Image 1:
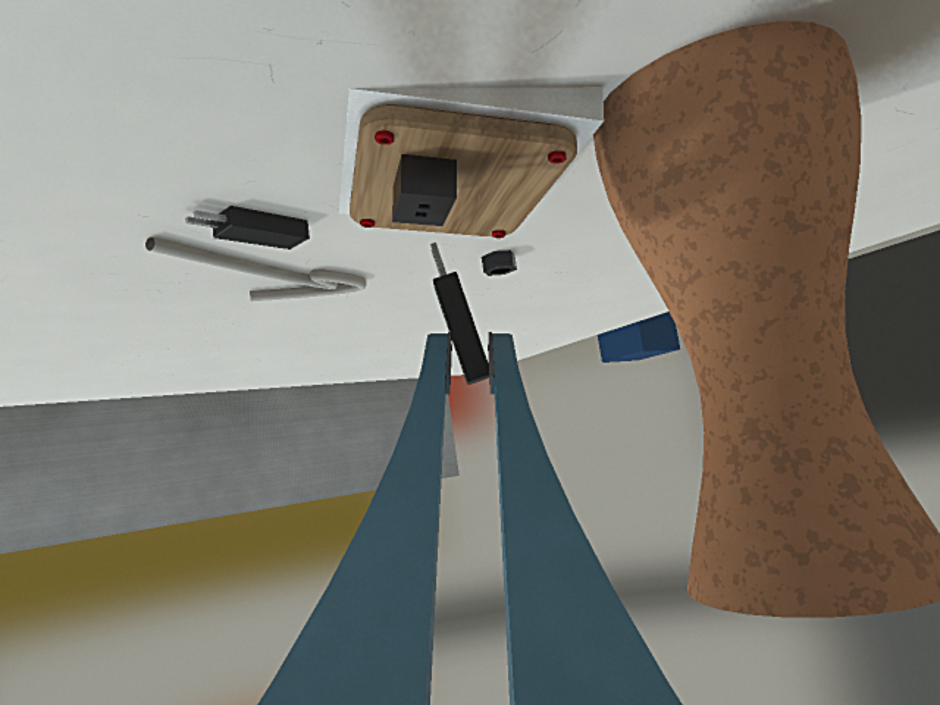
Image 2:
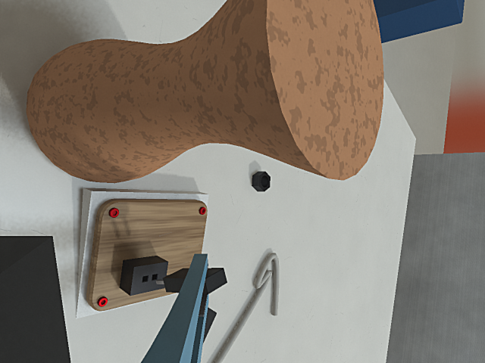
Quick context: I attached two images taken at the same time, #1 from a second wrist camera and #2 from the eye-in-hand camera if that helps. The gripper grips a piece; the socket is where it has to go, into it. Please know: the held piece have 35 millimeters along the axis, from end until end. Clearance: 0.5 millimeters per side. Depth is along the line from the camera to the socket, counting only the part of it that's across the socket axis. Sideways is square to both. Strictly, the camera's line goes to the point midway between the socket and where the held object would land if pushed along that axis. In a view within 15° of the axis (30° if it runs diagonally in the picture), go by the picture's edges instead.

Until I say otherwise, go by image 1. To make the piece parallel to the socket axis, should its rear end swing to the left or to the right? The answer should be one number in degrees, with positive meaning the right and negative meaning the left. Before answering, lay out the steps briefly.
Tip at [433, 246]
30 mm back along its center line: [472, 360]
If it were straight, that would be at [432, 365]
The difference has a component of 40.4 px to the right
At about 4.13 px/mm, that's 40.4 / 4.13 = 9.8 mm
Its rear end leans asin(9.8 / 30) = 19° that way, so its tip points to the left
Final answer: -19
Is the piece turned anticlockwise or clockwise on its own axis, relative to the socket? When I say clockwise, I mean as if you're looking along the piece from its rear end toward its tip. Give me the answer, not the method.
anticlockwise
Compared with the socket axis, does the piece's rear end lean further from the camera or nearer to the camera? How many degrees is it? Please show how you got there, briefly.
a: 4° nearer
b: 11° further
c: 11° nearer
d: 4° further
If it were straight, the piece would be seen about 70° from end-on
It's seen about 74° from end-on
Its rear end leans 74 - 70 = 4° further from the camera, so its tip points nearer to the camera
Final answer: d
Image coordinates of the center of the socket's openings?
[423, 210]
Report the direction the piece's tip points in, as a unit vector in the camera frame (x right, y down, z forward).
[-0.32, -0.94, 0.10]
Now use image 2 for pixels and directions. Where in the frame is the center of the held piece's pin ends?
[162, 279]
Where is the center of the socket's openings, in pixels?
[150, 278]
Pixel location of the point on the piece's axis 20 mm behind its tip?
[190, 280]
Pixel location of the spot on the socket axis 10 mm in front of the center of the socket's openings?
[162, 285]
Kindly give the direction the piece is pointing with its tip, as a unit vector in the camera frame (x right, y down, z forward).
[-0.74, 0.17, 0.65]
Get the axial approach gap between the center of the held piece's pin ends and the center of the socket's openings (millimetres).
9.2 mm
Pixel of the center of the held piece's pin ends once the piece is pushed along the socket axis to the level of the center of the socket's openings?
[150, 272]
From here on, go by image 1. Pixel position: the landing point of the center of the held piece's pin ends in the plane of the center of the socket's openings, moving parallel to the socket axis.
[433, 211]
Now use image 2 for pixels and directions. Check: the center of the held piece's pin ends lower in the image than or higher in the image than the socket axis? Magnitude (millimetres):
higher, 2.2 mm
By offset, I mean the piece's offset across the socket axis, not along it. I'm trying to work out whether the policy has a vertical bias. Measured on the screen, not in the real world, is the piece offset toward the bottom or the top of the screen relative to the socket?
Top
